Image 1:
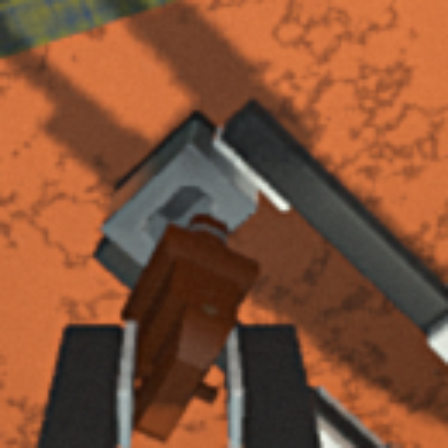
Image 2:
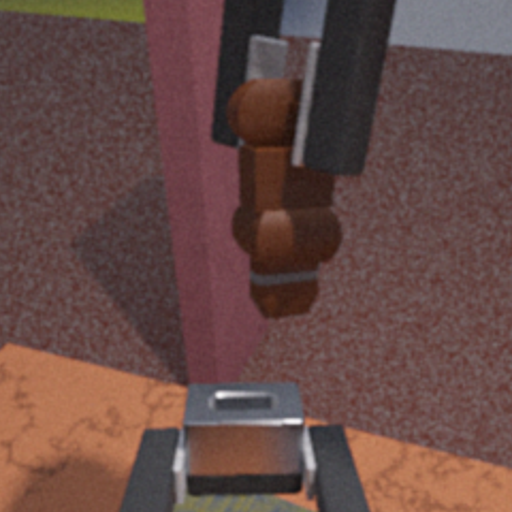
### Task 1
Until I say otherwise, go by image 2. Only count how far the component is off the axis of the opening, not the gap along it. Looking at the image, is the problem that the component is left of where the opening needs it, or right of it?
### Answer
It's right of it.
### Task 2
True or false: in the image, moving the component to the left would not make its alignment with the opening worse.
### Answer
True
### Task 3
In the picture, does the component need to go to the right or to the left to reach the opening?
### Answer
It needs to go to the left.
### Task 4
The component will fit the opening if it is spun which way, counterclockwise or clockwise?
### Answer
clockwise
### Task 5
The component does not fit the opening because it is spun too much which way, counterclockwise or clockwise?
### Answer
counterclockwise
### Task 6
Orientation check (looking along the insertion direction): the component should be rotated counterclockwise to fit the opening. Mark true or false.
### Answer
False
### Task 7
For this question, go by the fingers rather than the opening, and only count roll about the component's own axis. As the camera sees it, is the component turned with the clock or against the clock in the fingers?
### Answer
with
